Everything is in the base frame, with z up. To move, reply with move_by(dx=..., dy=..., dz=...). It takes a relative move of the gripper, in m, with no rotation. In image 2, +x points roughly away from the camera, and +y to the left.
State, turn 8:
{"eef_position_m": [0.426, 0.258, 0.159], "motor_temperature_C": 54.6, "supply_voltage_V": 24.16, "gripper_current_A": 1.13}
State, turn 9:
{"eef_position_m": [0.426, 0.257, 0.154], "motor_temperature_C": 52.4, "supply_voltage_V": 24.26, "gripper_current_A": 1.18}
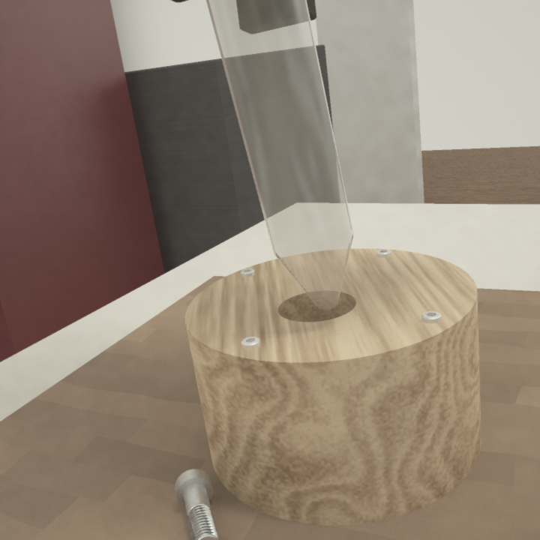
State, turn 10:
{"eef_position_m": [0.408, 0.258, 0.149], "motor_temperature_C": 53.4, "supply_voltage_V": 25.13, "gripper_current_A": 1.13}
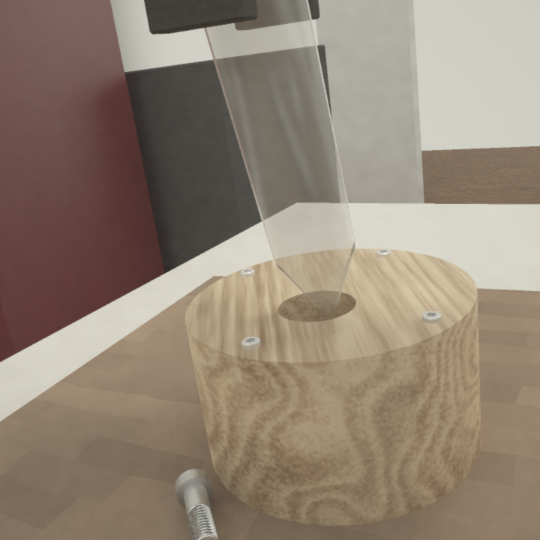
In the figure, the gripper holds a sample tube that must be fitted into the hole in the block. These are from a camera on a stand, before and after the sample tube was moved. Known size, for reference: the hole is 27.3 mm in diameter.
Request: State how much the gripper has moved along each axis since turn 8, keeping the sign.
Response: [-0.018, 0.000, -0.010]

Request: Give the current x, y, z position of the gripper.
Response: [0.408, 0.258, 0.149]

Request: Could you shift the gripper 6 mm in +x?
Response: move_by(dx=0.006, dy=0.000, dz=0.000)
